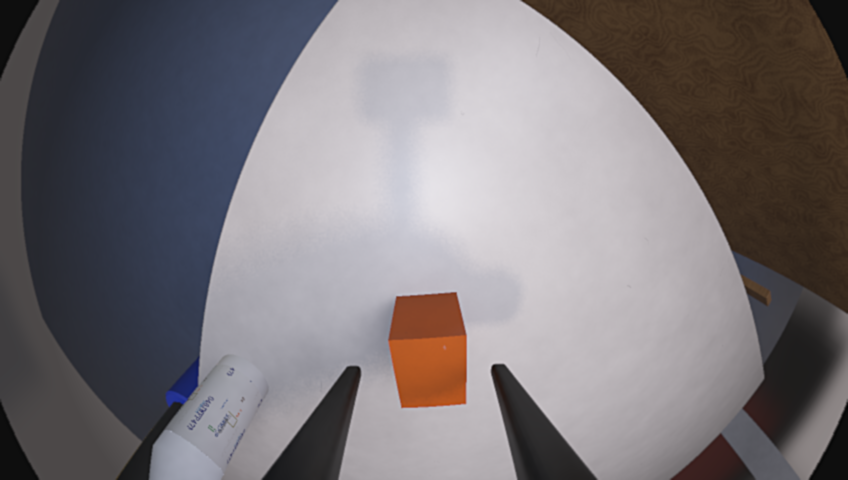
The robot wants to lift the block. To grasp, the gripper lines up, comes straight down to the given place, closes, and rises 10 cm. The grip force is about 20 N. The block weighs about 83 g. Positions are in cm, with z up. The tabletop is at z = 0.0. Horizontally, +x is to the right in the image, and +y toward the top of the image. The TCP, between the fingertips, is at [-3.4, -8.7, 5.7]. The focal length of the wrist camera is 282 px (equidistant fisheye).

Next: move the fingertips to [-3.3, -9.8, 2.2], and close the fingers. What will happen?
It's held firmly, and lifts cleanly.

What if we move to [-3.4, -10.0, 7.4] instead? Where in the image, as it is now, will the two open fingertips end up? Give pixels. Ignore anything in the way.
[358, 413] and [493, 411]

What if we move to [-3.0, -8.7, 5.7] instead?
[370, 371] and [500, 368]
